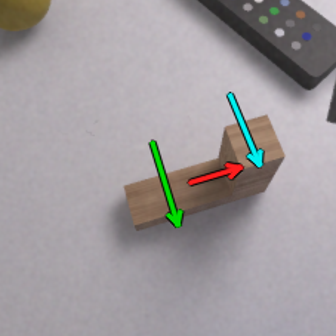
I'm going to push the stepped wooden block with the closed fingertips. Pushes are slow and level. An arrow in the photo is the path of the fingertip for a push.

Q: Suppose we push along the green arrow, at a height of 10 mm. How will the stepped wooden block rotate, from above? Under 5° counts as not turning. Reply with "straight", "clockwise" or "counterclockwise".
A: counterclockwise

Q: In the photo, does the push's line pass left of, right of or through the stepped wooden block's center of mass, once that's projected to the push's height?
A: Left of it

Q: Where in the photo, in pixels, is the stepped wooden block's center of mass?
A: [218, 175]

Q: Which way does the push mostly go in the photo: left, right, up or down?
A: down
